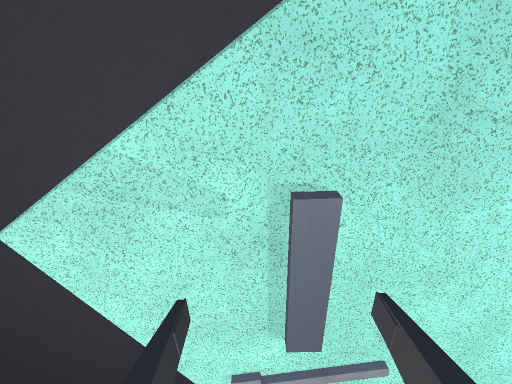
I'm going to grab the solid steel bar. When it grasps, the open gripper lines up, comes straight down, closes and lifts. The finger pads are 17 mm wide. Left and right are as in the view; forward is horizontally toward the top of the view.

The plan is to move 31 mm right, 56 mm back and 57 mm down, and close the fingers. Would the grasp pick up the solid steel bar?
Yes.

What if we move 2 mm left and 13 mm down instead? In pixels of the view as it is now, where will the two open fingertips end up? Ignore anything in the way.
(191, 290) and (360, 284)
